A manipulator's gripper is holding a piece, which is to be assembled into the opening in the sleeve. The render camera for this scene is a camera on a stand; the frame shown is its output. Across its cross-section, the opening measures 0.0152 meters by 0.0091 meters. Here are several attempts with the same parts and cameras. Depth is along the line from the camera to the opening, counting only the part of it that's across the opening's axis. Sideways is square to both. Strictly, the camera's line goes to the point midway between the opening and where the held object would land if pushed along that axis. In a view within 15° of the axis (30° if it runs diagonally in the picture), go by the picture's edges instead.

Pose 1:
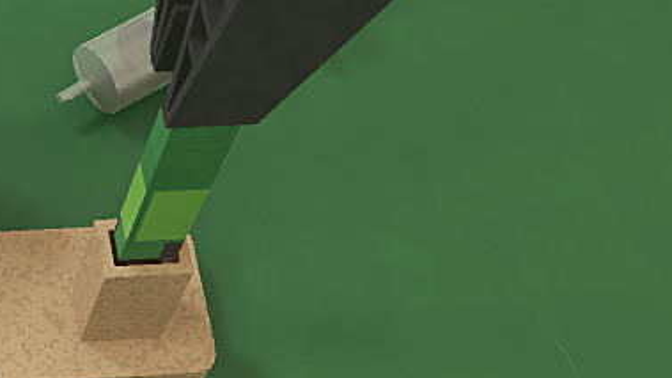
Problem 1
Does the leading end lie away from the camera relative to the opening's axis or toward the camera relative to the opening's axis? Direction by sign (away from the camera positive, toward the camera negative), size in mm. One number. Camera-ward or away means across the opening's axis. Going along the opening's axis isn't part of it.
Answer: 0.0
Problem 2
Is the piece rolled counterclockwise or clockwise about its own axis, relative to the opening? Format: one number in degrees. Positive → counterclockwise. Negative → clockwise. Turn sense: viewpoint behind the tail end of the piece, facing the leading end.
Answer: 0
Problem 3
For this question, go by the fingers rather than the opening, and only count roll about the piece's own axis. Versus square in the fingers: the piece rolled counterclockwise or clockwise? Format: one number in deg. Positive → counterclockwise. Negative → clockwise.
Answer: 0
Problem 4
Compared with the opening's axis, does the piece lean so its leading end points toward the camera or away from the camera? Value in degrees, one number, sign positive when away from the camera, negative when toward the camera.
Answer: 0
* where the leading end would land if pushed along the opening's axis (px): [143, 246]

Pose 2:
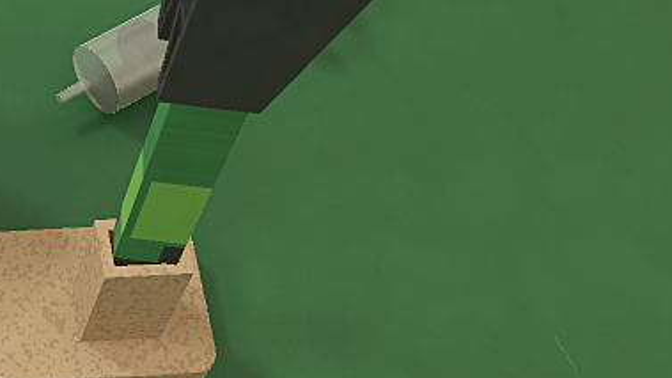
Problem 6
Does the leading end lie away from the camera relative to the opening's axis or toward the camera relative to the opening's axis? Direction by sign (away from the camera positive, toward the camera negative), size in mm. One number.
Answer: -11.2
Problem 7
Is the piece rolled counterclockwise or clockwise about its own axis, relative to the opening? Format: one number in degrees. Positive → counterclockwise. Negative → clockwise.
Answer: -11
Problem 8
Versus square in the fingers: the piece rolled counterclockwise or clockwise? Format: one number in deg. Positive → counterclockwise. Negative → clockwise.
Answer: 0
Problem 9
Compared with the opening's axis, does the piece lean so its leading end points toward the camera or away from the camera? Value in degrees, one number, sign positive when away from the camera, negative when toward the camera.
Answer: -1
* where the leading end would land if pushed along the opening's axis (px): [127, 287]

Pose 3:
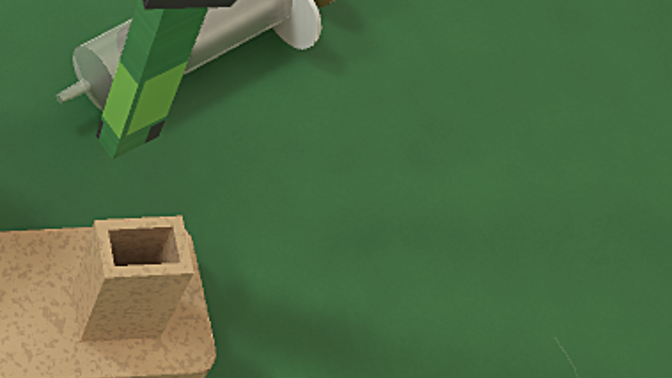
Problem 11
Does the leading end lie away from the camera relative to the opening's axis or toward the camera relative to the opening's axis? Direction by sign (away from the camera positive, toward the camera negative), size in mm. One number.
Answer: 24.7
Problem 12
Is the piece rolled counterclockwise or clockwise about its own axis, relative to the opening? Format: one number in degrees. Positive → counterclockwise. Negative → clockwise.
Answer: 25
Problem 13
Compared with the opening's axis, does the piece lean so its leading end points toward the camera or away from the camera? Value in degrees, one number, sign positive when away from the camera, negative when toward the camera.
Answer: 0
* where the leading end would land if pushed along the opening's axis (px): [126, 139]

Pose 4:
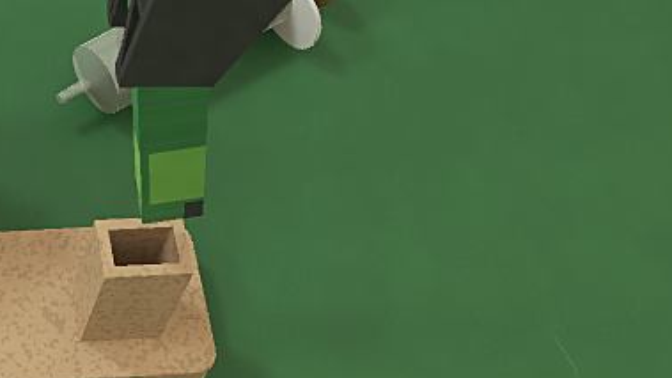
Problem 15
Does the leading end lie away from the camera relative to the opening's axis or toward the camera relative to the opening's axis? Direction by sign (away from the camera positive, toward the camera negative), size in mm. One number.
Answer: 5.2
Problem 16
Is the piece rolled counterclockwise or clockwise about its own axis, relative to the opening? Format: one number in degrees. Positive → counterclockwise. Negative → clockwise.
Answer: 1
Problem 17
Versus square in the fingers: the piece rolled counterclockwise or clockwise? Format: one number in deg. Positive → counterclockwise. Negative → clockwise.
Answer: 3
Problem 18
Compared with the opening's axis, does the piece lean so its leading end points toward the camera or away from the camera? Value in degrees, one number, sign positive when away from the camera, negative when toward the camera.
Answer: 6
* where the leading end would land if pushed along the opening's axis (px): [158, 230]
